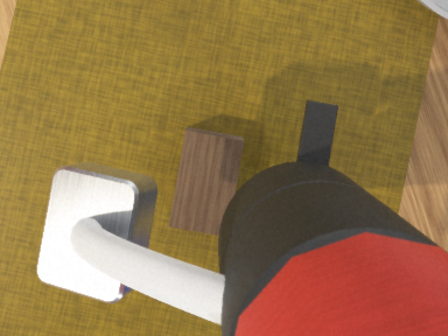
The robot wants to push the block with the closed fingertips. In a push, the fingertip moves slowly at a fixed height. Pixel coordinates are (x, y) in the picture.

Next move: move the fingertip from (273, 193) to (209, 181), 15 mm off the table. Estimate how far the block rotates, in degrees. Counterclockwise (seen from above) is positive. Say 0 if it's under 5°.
0

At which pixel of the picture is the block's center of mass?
(206, 180)
